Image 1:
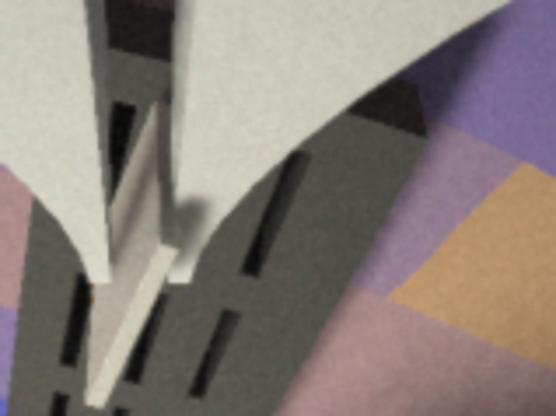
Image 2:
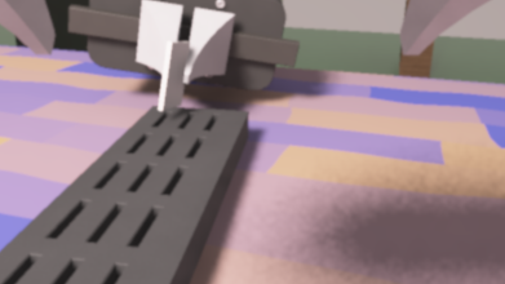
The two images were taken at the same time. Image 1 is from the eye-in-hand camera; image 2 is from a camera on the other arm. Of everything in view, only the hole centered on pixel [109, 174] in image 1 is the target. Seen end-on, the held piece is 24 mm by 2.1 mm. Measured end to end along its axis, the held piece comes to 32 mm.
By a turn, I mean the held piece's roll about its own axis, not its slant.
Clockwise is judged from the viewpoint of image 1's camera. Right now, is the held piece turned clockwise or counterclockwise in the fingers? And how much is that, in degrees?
19.8° clockwise

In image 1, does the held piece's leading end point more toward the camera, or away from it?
Away

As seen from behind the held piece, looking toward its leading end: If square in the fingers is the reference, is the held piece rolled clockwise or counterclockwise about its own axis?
Clockwise

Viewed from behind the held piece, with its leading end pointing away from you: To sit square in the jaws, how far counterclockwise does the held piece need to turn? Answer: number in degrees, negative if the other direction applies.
19.8

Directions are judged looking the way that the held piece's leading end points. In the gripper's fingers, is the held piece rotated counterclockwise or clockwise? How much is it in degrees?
19.8° clockwise
